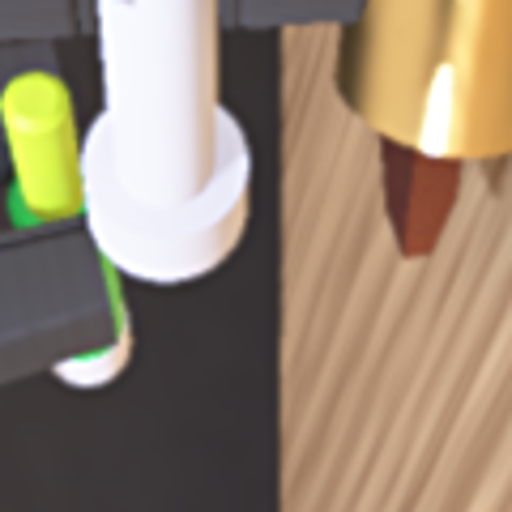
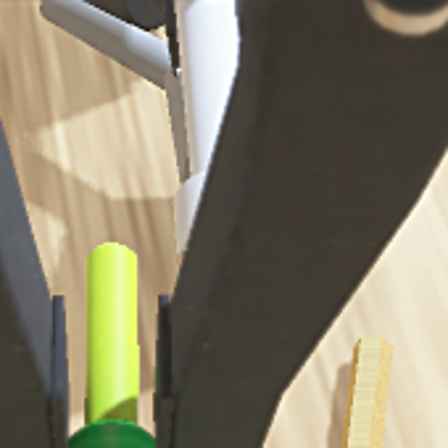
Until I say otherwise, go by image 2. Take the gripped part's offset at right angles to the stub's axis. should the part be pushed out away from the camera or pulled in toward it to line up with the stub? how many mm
pulled in toward the camera, 10 mm
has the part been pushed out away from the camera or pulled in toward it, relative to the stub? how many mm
pushed out away from the camera, 10 mm
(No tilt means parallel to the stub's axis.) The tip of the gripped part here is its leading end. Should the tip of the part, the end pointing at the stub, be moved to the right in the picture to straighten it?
No
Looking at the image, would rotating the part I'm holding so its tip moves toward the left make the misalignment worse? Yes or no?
No
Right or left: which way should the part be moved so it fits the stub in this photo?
left
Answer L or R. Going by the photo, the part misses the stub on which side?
R
